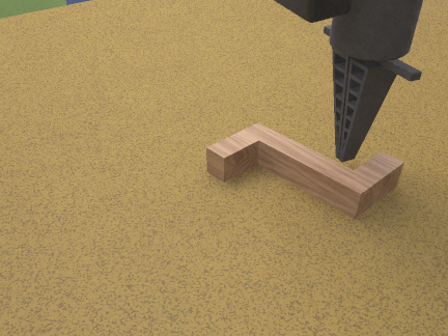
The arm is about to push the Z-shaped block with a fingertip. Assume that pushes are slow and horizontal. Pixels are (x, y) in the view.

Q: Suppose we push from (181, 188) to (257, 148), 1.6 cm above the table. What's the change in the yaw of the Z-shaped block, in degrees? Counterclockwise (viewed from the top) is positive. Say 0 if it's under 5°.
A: -24

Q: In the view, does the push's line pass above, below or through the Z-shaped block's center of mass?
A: Above it

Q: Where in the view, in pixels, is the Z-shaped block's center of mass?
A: (302, 167)
